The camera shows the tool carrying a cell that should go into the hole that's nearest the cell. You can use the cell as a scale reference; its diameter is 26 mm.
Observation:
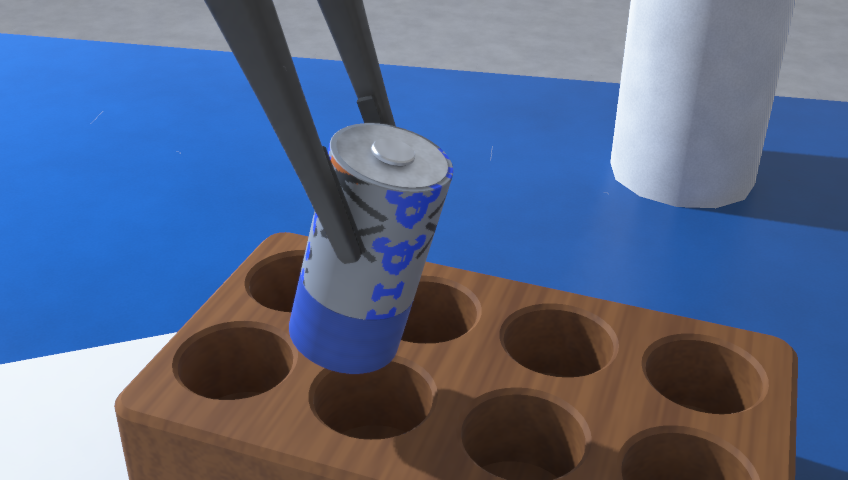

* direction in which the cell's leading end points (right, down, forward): [-0.25, 0.79, 0.56]

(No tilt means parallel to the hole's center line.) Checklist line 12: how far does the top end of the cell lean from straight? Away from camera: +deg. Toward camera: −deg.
-4°
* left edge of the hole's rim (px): (313, 395)

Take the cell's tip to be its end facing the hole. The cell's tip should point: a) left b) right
b

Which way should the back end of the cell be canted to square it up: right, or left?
It should be canted left.
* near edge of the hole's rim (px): (374, 435)

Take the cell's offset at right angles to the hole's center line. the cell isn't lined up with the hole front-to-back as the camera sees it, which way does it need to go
forward, toward the camera

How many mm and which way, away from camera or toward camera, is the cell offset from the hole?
2.7 mm away from the camera.

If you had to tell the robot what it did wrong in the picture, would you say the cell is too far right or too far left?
I'd say it's too far left.

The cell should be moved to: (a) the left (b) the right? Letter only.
b
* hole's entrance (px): (373, 393)
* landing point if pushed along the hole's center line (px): (345, 387)
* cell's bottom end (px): (343, 335)
